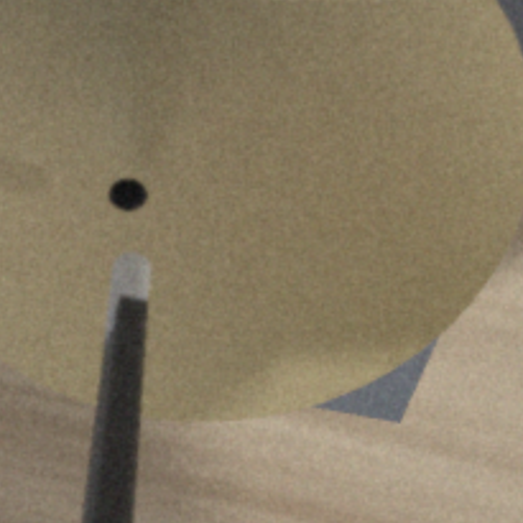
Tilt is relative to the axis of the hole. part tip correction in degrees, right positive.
-3

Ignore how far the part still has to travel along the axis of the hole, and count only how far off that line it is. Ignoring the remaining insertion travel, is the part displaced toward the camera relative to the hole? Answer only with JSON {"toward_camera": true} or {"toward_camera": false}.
{"toward_camera": false}

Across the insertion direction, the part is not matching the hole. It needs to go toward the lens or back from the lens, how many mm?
Toward the lens, 1.6 mm.

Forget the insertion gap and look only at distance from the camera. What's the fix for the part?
Move it toward the camera.
